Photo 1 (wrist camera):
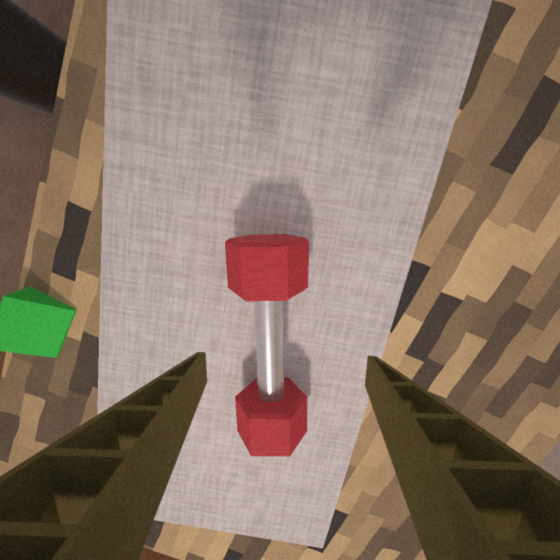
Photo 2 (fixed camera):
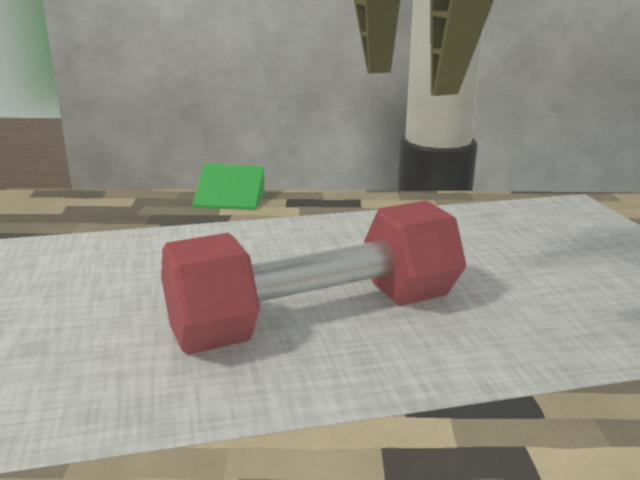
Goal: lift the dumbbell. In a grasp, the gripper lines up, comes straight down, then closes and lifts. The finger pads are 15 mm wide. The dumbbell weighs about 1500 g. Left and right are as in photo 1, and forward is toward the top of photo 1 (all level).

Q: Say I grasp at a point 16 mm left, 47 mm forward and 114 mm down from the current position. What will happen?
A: It slips out of the fingers as they lift.
